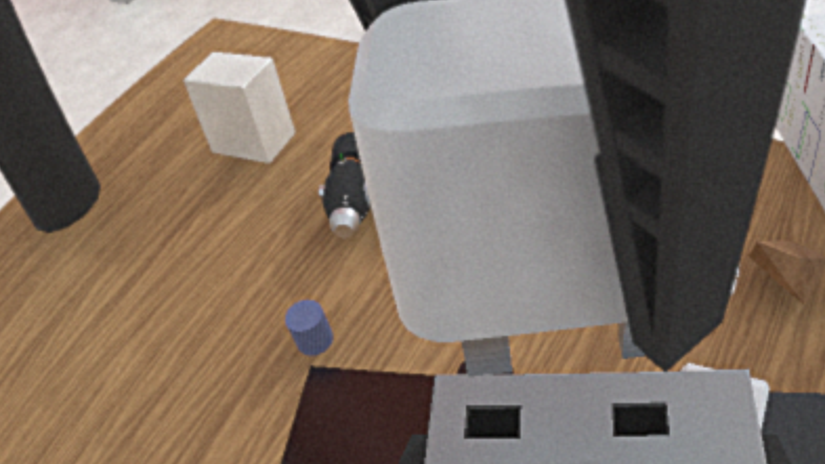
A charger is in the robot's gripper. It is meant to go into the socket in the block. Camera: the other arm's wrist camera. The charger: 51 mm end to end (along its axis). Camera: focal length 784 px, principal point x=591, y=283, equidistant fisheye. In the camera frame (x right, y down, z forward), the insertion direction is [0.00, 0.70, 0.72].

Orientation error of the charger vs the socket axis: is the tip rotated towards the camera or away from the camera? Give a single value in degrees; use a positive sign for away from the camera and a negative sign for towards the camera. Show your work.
If it were straight, the charger would be seen about 39° from end-on
It's seen about 38° from end-on
Its tail end leans 39 - 38 = 1° towards the camera, so its tip points away from the camera
Answer: +1

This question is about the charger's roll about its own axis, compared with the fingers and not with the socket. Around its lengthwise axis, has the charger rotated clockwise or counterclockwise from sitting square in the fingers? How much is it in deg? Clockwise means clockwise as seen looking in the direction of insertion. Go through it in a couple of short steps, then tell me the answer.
Across its tip, its midline runs from x=467, y=367 to x=662, y=345
Square in the fingers, that would run from x=485, y=408 to x=638, y=309
So it's rolled about 32° clockwise
Answer: 32 degrees clockwise

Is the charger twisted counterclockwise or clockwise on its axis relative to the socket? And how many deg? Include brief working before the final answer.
Across its tip, its midline runs from x=467, y=367 to x=662, y=345
Matched to the socket, that would run from x=467, y=358 to x=664, y=354
So it's rolled about 7° counterclockwise
Answer: 7 degrees counterclockwise

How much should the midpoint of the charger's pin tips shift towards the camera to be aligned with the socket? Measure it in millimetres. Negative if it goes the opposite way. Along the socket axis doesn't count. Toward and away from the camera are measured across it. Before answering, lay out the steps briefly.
Tip at x=566, y=356, socket at x=566, y=421
Gap along the axis ≈ 9.3 mm
Pushed straight in, it lands at x=567, y=395
Its miss has a component of 25.9 px away from the camera
Scale that way ≈ 5.42 px/mm
Offset = 25.9 / 5.42 = 4.8 mm
Answer: +4.8

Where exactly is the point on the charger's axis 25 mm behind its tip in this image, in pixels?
x=561, y=226

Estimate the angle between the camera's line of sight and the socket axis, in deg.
34

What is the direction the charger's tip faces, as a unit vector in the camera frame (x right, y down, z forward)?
[0.00, 0.69, 0.72]

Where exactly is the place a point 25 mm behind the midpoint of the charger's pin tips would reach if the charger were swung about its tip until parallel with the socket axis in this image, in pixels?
x=561, y=225
